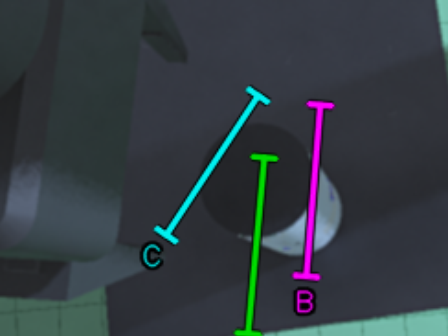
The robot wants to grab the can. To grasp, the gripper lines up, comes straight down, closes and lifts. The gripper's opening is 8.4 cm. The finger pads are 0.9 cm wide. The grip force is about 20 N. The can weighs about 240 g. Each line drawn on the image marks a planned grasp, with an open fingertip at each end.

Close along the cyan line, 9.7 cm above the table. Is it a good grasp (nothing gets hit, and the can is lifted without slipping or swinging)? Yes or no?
No
